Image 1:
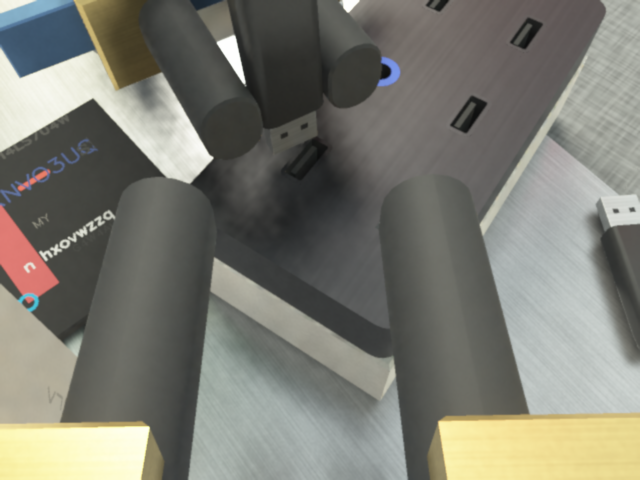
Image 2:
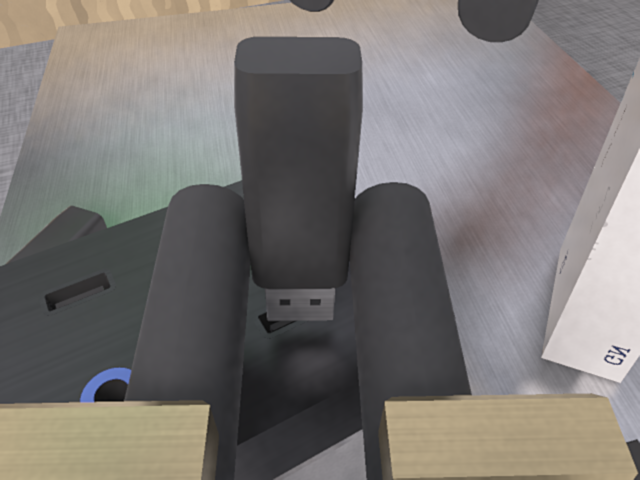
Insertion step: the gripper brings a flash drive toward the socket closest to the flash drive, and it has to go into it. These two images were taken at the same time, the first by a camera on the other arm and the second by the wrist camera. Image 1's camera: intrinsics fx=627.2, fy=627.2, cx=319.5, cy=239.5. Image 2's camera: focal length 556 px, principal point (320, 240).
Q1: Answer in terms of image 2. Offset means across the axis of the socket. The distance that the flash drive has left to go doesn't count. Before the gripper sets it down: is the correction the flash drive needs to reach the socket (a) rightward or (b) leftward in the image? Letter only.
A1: b
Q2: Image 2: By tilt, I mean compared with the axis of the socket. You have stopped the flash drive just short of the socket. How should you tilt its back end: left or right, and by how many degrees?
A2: Left, 2°
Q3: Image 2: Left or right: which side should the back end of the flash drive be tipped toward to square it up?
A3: Left
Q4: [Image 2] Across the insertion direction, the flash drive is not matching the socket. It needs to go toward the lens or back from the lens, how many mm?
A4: Back from the lens, 3.8 mm.
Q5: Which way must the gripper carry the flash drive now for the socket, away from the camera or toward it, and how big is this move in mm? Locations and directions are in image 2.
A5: Away from the camera, 3.8 mm.
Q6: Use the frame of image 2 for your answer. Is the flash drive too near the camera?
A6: Yes
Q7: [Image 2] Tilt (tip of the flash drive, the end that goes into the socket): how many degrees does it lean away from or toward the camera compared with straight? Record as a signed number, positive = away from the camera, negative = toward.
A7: 2°
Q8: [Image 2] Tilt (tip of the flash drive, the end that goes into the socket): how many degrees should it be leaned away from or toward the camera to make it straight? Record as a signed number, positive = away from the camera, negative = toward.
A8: -2°
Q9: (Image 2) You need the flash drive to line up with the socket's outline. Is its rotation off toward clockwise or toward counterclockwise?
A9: It's off toward clockwise.
